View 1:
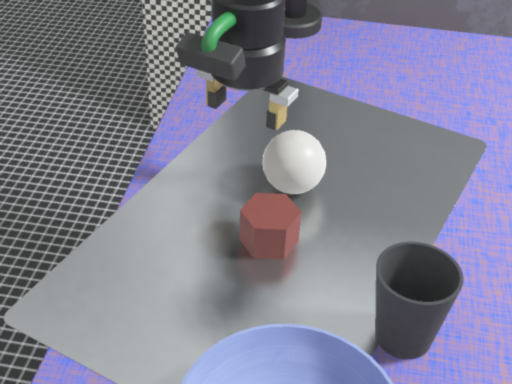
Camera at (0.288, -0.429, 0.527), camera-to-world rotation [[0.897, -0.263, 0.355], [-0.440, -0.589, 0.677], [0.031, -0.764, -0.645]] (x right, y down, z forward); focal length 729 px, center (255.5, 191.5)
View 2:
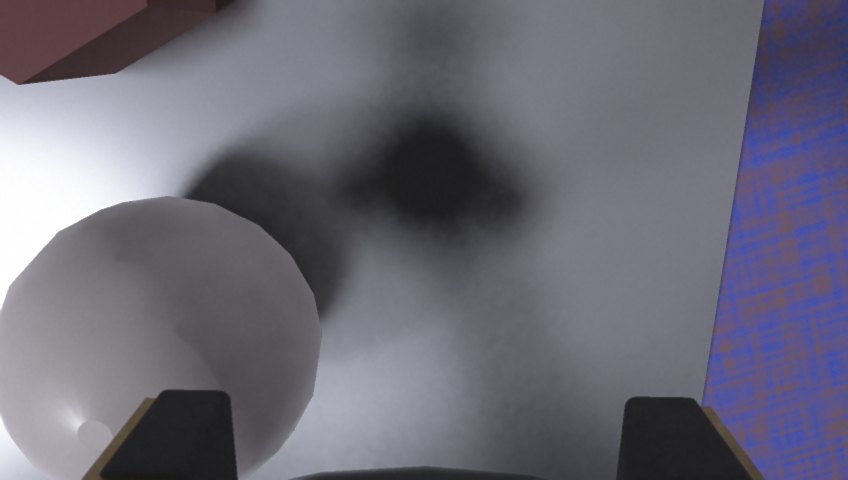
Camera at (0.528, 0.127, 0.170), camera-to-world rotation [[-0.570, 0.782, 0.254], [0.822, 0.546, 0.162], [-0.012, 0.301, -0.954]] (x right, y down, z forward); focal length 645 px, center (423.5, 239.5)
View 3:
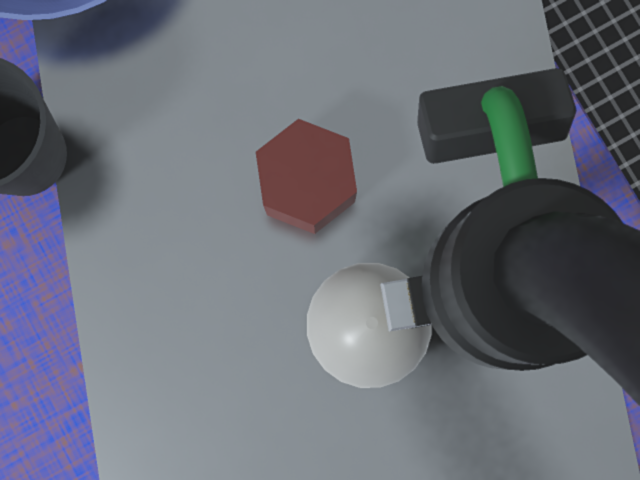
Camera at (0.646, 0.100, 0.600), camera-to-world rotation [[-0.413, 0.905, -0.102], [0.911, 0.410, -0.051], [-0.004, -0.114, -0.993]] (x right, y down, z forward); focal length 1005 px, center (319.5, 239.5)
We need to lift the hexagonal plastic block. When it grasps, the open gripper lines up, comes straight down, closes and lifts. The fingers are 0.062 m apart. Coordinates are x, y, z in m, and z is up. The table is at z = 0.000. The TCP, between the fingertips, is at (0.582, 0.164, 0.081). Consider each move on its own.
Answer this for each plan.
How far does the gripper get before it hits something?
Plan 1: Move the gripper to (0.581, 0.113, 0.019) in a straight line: About 0.016 m
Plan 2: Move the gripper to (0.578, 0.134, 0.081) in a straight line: All the way
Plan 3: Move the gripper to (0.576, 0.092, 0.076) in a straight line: All the way
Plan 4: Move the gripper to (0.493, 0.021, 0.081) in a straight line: All the way
